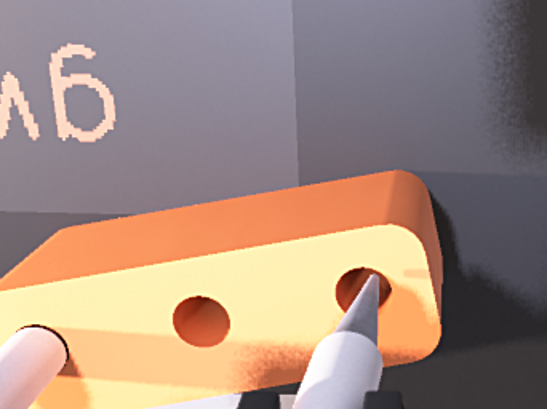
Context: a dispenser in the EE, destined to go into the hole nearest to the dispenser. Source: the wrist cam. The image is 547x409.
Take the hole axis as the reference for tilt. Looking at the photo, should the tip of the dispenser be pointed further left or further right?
It should be pointed further left.
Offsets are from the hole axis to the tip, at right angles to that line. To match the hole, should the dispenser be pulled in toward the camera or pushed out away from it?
Pushed out
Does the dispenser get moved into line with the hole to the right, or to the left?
left
